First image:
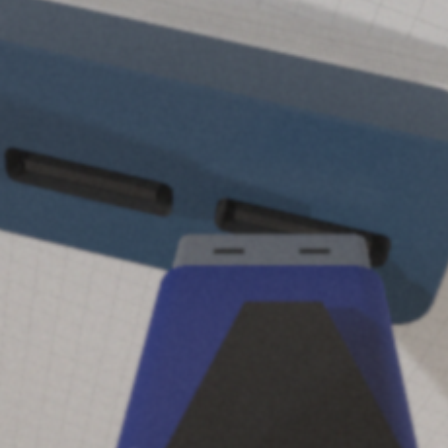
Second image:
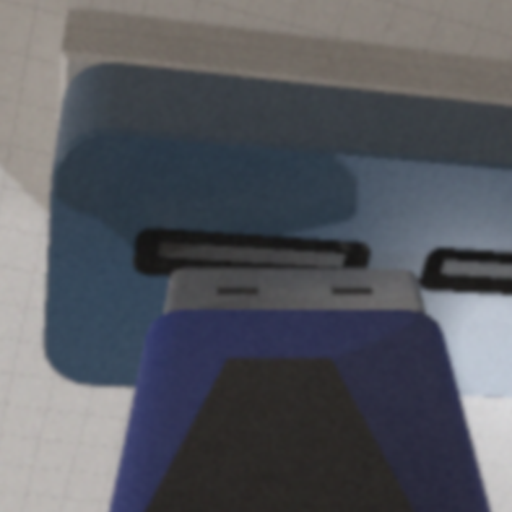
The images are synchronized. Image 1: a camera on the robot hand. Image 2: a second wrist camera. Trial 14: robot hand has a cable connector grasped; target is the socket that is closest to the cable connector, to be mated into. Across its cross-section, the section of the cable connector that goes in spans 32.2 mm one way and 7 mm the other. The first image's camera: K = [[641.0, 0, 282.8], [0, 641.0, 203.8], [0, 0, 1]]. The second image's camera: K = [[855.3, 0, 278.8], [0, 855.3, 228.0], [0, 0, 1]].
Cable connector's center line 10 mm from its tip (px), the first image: (271, 286)
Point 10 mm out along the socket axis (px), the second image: (265, 299)
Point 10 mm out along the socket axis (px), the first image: (293, 265)
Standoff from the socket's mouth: 7 mm
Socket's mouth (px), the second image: (254, 258)
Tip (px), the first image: (272, 250)
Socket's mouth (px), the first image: (301, 233)
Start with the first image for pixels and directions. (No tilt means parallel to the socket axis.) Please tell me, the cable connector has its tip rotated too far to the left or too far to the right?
Too far to the left.
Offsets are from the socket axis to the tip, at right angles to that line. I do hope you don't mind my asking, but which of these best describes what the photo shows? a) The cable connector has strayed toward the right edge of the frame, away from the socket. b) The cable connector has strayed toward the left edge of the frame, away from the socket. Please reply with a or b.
b
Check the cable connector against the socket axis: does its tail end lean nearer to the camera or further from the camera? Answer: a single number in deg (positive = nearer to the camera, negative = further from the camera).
+3
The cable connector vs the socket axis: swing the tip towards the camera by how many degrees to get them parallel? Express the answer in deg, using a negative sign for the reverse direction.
+3
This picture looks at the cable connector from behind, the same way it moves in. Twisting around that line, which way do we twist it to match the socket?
Clockwise.
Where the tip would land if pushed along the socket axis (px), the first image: (279, 227)
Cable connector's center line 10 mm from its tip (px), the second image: (294, 338)
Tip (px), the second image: (293, 290)
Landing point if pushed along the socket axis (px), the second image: (284, 260)
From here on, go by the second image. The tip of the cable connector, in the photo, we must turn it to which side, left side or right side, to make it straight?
left
